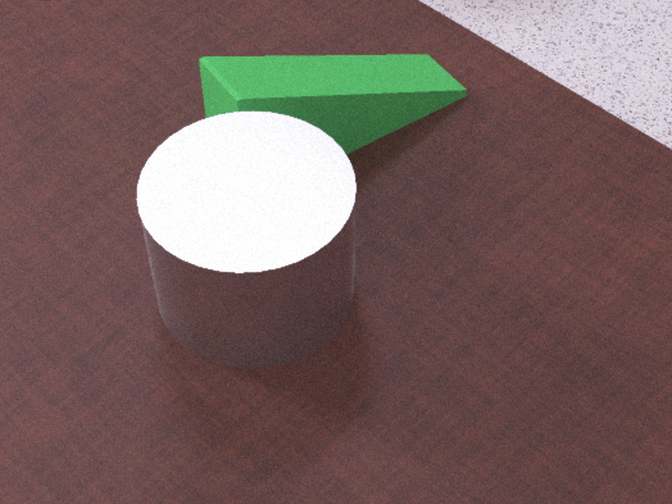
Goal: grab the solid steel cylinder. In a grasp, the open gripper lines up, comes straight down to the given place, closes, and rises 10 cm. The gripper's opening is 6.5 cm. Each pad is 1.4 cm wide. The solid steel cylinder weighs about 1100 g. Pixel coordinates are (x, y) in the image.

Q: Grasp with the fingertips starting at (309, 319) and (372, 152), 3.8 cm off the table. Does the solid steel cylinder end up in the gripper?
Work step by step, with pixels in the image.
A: Way in: clear.
The fingers overlap it by 0.8 cm from their tips.
They meet a corner or a slope.
That's too steep for friction to hold.
Answer: No
